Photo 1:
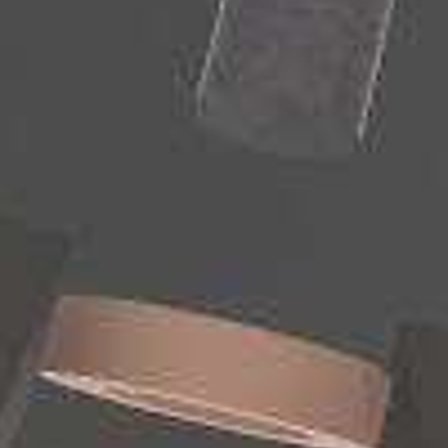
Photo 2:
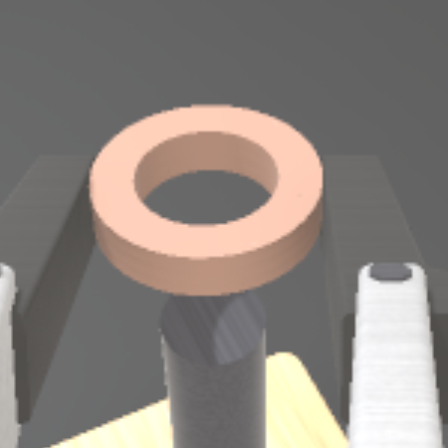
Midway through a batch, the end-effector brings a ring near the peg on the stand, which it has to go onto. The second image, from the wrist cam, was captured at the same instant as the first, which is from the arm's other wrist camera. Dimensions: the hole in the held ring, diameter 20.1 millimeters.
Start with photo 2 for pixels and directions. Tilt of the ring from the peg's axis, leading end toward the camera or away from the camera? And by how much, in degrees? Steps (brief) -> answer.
If it were straight, the ring would be seen about 39° from end-on
It's seen about 48° from end-on
Its tail end leans 48 - 39 = 9° away from the camera, so its leading end points toward the camera
So: Toward, 9°

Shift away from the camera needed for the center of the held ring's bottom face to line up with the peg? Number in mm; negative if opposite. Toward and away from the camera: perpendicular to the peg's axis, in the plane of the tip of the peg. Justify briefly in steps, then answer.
Photo 2: leading end at [208, 215], peg at [213, 320]
Photo 1: leading end at [225, 338], peg at [277, 126]
Let g be the gap along the axis, d the offset away from photo 2's camera, and s the offset to the right in photo 2
s ≈ 0.1 mm
In photo 2 it looks 14.8 mm out along the axis: 0.57 g + 0.82 d = 14.8
In photo 1 it looks 20.5 mm out along the axis: 0.94 g + 0.35 d + 0.01 s = 20.5
Solving: g = 20.4 mm, d = 3.9 mm
So: -3.9
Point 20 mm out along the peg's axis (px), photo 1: [229, 323]
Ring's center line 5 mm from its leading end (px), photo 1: [213, 390]
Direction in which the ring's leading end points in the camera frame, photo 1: [0.23, -0.97, 0.12]
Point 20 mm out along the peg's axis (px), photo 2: [208, 238]
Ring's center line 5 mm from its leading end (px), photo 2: [206, 189]
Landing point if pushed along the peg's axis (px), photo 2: [212, 300]
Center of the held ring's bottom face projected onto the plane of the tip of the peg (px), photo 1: [274, 139]

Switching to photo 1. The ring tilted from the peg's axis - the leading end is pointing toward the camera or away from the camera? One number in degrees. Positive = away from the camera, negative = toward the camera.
-9

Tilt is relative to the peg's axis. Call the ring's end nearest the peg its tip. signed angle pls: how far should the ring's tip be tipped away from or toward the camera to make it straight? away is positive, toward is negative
+9°

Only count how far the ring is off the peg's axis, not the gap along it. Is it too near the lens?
No

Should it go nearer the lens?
Yes
